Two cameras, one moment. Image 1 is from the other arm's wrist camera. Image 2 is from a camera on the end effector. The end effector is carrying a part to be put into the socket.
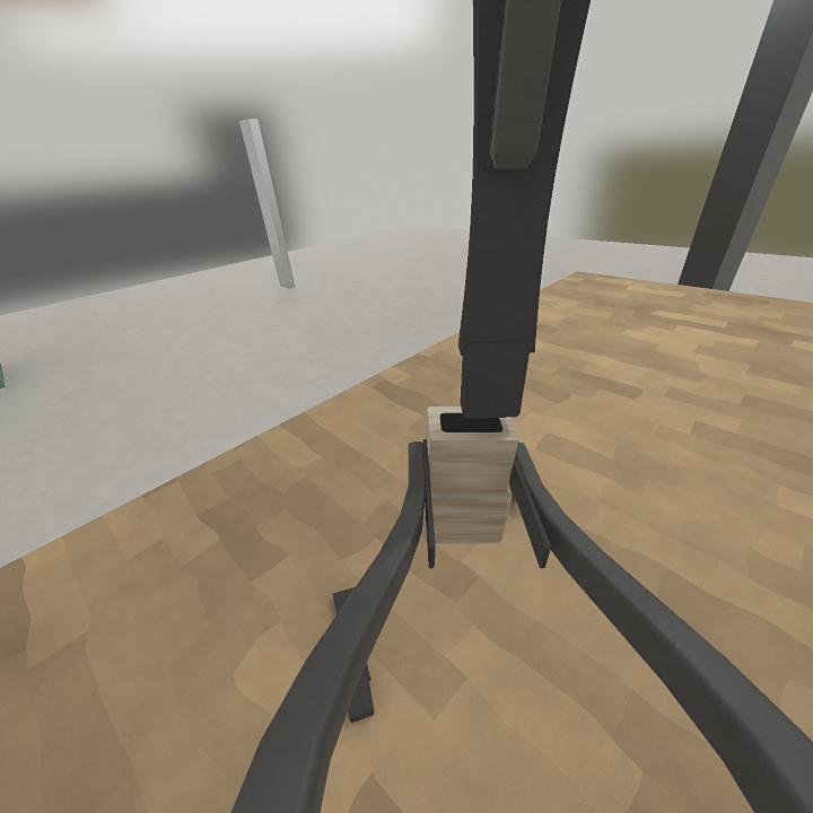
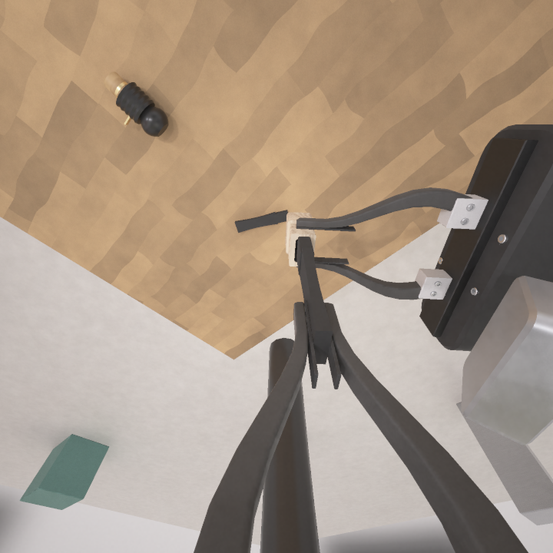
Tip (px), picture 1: [489, 410]
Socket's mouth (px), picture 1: [470, 422]
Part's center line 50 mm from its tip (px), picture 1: [512, 179]
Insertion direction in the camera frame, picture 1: [0.00, 0.83, 0.56]
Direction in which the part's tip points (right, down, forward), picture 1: [0.04, 0.83, 0.55]
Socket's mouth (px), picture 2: [302, 251]
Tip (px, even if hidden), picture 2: [303, 247]
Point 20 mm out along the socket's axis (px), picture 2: [305, 266]
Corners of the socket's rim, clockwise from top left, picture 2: [295, 238], [310, 239], [308, 262], [294, 262]
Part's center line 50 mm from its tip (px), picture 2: [312, 300]
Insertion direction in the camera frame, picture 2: [0.01, -0.51, 0.86]
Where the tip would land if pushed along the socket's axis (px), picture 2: [302, 244]
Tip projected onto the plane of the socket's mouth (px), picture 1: [487, 422]
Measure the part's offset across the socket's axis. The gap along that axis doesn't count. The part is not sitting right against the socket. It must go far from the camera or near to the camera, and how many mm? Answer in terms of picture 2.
Far from the camera, by 4.2 mm.
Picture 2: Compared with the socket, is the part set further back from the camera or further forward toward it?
Further forward
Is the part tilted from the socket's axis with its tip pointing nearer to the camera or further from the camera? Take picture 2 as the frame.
Nearer
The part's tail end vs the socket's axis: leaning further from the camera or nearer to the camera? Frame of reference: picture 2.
Further
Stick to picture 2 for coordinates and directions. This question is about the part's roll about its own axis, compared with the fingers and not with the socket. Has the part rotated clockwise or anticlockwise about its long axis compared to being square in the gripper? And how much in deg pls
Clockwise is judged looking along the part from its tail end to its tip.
0°
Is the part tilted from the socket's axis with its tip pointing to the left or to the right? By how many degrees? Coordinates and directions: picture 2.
Right, 1°
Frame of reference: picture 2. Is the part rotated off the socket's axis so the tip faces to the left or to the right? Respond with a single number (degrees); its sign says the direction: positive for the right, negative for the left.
1
